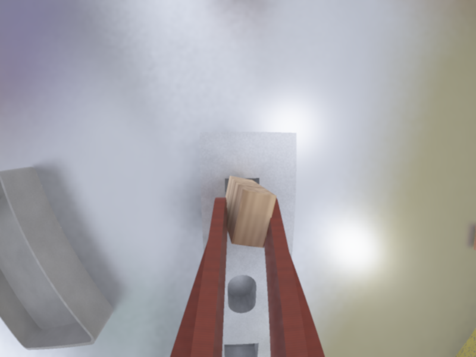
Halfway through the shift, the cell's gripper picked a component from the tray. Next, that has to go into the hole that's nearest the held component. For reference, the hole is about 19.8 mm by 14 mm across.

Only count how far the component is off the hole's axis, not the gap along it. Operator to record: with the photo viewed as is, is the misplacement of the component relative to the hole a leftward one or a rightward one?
Leftward
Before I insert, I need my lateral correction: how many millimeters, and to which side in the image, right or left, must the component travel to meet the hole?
2.3 mm, right
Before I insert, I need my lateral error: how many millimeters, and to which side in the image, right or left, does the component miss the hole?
2.3 mm, left
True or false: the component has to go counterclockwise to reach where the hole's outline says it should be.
True.
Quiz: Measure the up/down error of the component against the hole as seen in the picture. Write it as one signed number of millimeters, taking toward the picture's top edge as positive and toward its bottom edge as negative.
+3.3 mm
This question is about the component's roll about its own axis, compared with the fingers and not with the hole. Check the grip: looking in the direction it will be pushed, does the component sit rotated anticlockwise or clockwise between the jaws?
It sits rotated clockwise between the jaws.
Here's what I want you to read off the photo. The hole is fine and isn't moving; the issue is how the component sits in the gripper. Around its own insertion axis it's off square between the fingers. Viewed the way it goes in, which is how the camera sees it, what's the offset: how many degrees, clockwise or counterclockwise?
12 degrees clockwise
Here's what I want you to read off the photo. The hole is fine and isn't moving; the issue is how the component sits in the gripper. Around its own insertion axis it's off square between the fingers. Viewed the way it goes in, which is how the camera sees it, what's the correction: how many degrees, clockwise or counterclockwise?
12 degrees counterclockwise
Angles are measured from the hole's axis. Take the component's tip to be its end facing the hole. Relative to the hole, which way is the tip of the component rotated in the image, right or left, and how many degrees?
Left, 5 degrees
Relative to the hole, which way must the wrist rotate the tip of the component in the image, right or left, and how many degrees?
Right, 5 degrees
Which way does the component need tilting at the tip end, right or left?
Right
